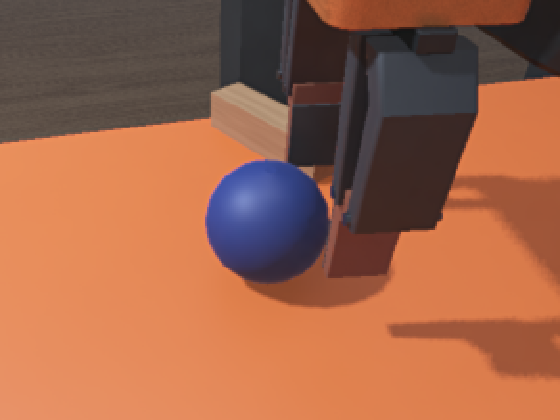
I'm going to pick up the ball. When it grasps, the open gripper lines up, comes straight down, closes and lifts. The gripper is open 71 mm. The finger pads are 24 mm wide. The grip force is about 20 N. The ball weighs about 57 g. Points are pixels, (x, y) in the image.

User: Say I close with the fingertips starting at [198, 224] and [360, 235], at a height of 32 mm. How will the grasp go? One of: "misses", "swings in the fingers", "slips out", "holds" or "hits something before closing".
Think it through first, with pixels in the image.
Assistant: Way in: clear.
The fingers overlap it by 25 mm from their tips.
Width at the pads: 55 mm
Once gripped, the pads press on it about 10° from head-on.
Weight: about 57 g
Center of mass: [266, 221], 10 mm horizontally from the middle of where it's gripped
The pads can hold that.
Answer: holds
